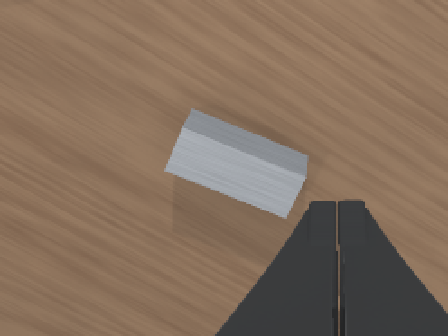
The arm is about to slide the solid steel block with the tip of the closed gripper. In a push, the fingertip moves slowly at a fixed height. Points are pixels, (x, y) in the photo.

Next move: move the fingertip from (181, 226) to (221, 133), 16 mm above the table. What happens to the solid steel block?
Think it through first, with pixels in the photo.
In the photo, it goes mostly up.
The center of mass is at (238, 162). Projected to the push's height, it's at (236, 168).
The push's line passes left of the center of mass.
Pushing up, left of the center of mass, turns it clockwise.
Answer: It slides, and turns clockwise by about 50° (seen from above).
